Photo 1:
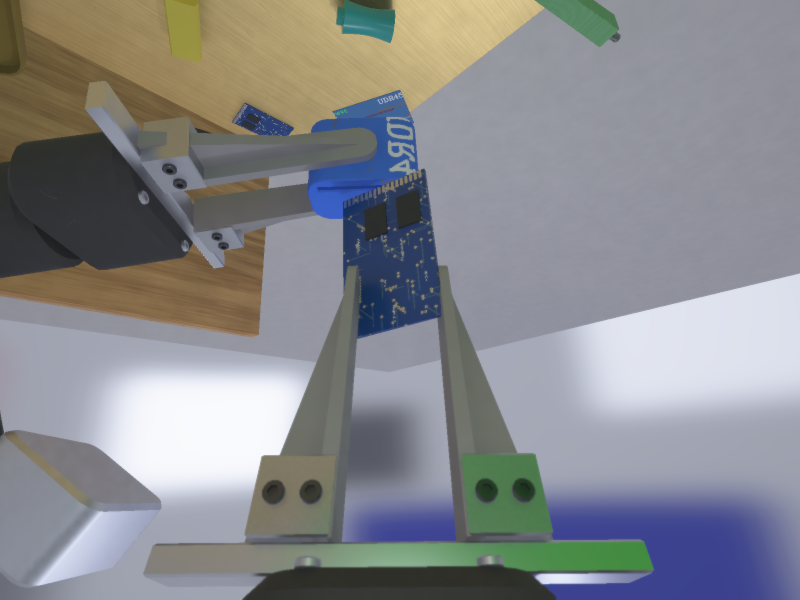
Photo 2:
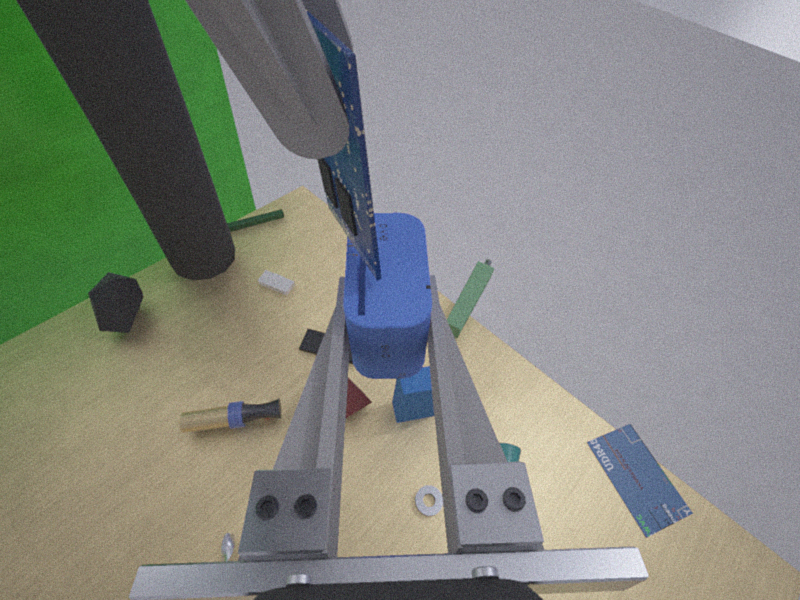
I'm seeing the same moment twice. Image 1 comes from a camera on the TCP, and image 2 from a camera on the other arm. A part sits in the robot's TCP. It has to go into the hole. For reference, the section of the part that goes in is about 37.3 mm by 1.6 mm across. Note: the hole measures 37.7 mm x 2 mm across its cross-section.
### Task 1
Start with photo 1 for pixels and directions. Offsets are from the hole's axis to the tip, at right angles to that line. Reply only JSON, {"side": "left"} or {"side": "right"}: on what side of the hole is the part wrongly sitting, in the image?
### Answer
{"side": "right"}

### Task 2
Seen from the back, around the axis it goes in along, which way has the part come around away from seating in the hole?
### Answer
Counterclockwise

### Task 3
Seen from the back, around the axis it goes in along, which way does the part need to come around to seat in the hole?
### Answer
Clockwise

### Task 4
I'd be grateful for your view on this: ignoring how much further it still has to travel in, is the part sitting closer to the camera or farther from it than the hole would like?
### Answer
closer

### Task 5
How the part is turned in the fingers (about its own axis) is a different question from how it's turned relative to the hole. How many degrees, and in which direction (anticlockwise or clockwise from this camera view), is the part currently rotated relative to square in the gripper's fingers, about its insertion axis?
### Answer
26.6°, anticlockwise

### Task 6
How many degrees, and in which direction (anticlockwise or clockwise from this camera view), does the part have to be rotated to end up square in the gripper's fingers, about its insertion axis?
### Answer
26.6°, clockwise

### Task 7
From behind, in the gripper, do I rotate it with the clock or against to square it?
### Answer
with

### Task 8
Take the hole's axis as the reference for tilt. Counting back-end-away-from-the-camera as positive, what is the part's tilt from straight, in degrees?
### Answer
-3.0 degrees

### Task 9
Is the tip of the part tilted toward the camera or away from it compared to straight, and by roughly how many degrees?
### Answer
Away from the camera, 3.0°

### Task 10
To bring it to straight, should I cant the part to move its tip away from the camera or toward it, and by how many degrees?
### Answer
Tip toward the camera, 3.0°
